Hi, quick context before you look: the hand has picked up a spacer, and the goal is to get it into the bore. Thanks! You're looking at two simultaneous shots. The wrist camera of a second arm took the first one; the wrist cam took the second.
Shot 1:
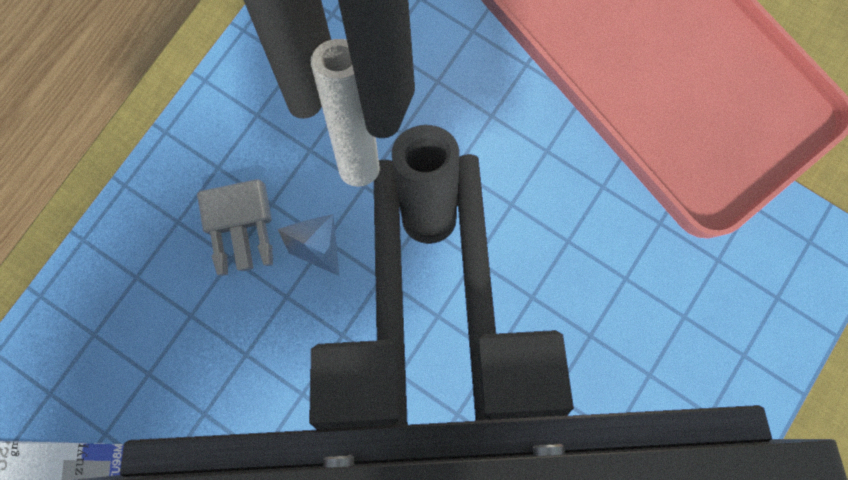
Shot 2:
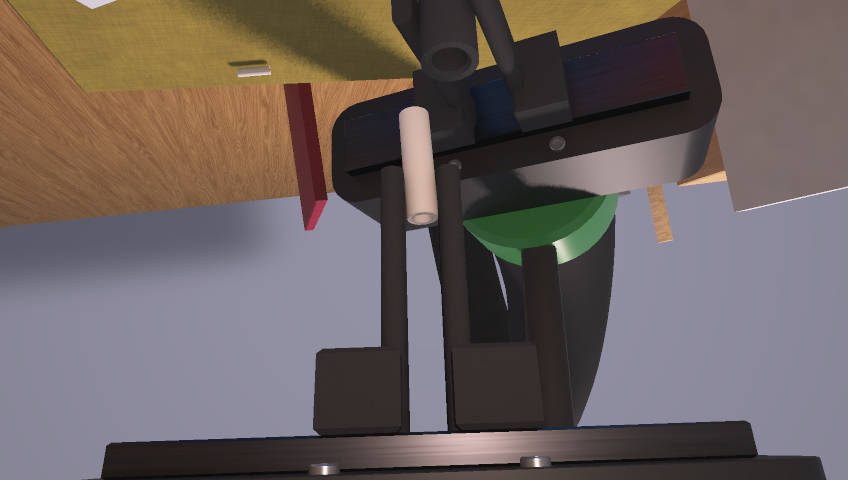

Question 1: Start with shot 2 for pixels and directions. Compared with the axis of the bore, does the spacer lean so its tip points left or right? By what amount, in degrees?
left, 3°
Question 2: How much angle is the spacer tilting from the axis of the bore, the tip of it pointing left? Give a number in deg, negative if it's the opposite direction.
3
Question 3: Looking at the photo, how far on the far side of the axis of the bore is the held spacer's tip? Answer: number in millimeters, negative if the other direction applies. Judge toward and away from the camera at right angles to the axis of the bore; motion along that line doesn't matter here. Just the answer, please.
11
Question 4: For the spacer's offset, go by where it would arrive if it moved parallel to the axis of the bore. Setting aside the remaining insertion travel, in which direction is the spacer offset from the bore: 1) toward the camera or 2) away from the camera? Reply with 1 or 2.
2
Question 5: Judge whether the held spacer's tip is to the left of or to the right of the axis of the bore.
left
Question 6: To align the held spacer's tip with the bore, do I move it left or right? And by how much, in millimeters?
right, 9 mm
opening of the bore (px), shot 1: [425, 152]
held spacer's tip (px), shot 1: [359, 168]
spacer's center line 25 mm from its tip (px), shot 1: [340, 72]
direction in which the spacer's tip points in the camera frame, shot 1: [-0.01, 0.41, 0.91]
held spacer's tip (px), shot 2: [413, 115]
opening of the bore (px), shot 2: [449, 62]
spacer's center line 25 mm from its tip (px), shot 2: [421, 208]
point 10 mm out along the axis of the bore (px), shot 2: [452, 98]
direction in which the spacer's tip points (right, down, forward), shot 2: [-0.08, -0.93, 0.37]
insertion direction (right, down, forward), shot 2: [-0.03, -0.93, 0.37]
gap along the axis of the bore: 6 mm
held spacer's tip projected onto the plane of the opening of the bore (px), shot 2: [413, 93]
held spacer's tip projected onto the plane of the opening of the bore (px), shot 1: [364, 187]
